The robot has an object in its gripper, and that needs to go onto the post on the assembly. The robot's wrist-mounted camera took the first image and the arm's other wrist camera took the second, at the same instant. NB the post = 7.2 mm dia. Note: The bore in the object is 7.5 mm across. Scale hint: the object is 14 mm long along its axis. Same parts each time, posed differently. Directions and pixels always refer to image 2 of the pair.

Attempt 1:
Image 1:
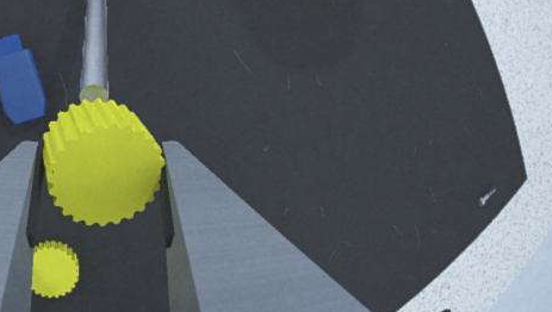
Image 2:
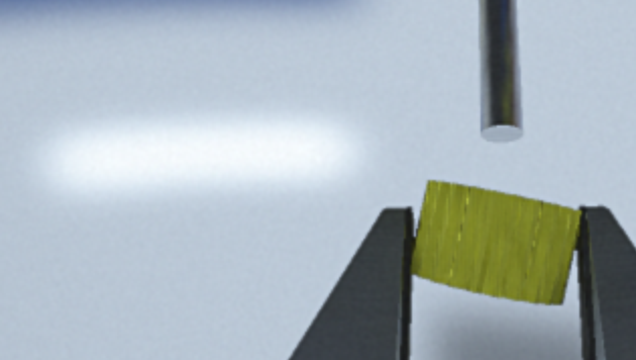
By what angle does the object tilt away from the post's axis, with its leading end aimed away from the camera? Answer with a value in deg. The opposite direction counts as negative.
-15

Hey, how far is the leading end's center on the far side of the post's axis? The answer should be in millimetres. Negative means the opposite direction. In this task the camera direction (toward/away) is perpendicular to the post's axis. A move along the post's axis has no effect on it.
-5

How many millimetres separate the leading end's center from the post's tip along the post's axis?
13 mm

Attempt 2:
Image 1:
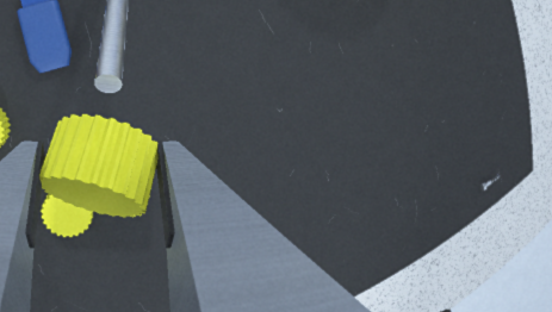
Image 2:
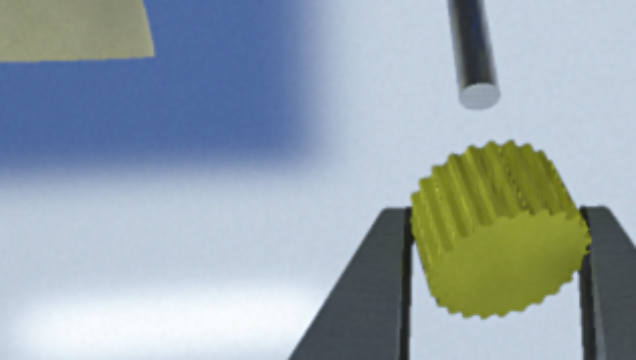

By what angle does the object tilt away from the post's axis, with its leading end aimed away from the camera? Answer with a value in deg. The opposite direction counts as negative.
+11

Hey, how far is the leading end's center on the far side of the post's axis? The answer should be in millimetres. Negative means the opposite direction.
+1

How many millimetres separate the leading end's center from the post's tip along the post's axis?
19 mm

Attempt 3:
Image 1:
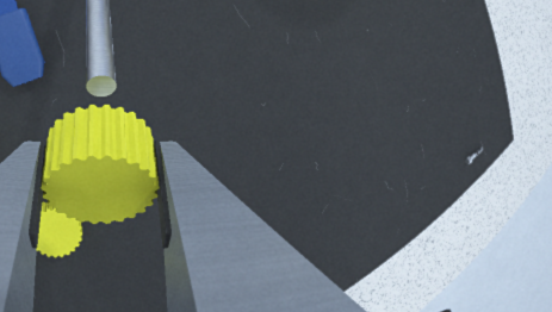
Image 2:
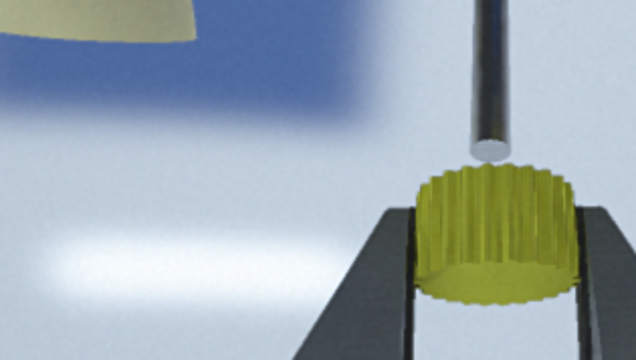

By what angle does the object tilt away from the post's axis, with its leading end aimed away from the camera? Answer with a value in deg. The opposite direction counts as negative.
-6

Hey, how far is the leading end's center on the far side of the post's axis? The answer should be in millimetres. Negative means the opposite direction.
-6

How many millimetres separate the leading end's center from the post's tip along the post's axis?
12 mm

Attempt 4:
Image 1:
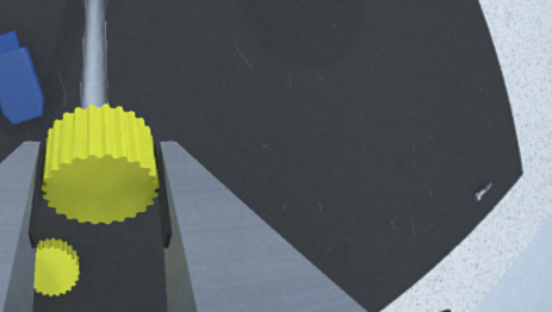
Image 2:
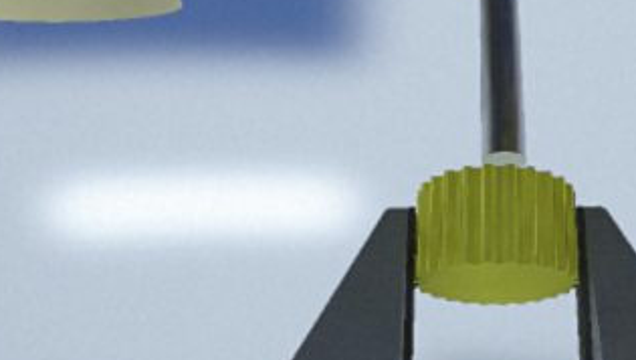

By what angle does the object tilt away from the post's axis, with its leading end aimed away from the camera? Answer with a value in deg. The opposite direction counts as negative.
-1

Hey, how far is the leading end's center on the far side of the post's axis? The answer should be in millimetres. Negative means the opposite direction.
-1

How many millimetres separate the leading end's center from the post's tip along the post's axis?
6 mm

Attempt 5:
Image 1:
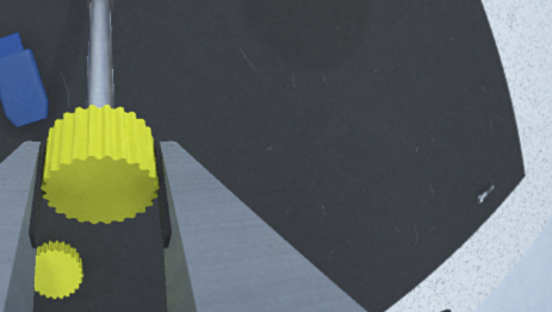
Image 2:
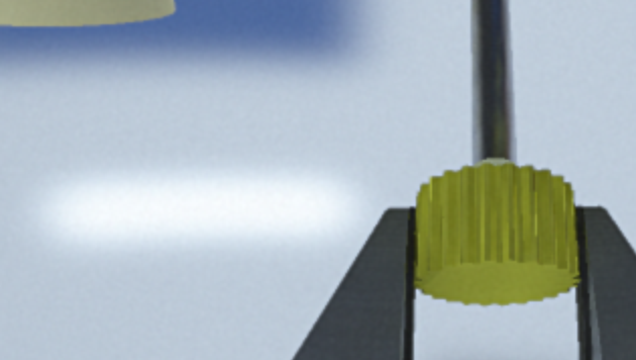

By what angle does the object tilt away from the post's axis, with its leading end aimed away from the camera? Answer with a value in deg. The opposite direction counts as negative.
0

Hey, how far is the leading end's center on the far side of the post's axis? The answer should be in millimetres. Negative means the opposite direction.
0

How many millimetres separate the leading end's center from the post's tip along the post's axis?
5 mm

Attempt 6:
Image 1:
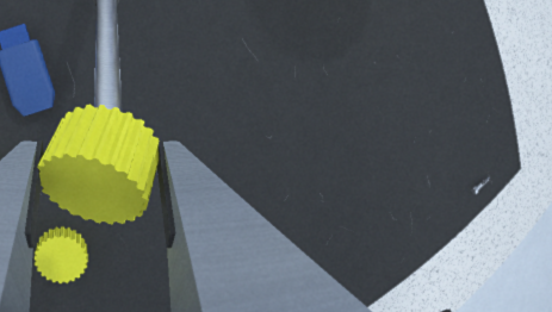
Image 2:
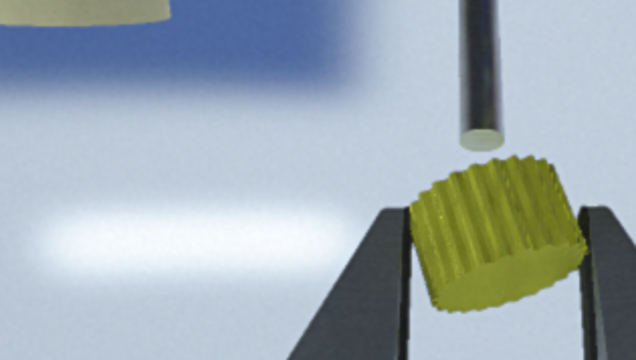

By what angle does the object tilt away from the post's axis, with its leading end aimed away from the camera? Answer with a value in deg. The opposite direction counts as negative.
-1

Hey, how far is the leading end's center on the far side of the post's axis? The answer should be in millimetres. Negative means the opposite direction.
+3

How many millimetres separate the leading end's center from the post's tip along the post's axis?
8 mm
